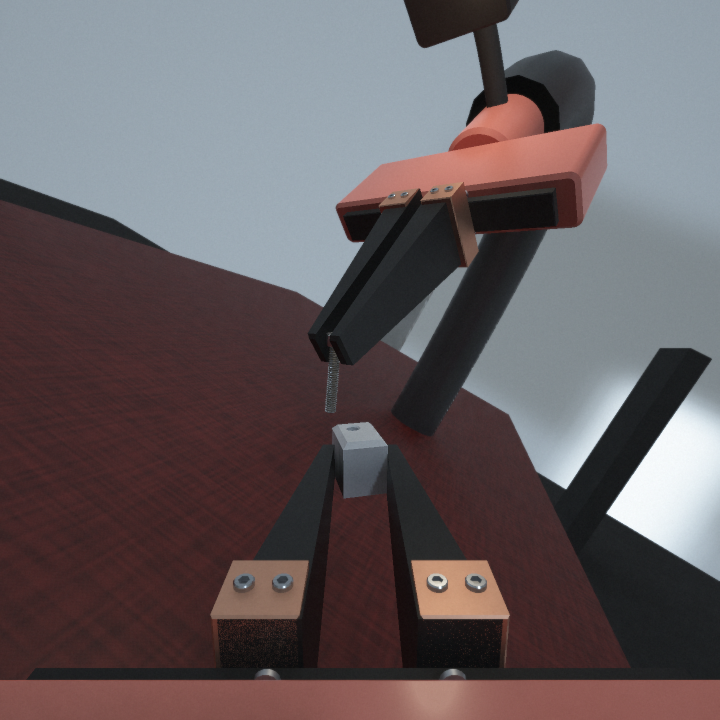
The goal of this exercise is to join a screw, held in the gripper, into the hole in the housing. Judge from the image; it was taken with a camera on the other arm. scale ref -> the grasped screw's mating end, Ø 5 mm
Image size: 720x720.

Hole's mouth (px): (352, 427)
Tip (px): (330, 411)
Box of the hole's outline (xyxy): [346, 425, 358, 430]
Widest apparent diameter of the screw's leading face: 11 px
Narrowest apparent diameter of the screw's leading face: 4 px
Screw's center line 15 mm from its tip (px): (332, 379)
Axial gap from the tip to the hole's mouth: 4.9 mm
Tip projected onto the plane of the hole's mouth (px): (330, 421)
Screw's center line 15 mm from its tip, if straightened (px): (329, 378)
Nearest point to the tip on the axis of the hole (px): (352, 417)

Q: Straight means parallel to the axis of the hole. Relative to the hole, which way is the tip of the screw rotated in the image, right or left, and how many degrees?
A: Left, 5 degrees

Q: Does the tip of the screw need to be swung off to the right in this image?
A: Yes.

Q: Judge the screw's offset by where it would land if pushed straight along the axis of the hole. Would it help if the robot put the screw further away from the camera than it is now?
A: No

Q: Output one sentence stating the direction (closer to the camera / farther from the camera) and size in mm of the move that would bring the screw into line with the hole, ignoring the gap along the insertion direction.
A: Move it 8.3 mm closer to the camera.
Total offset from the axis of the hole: 12.7 mm
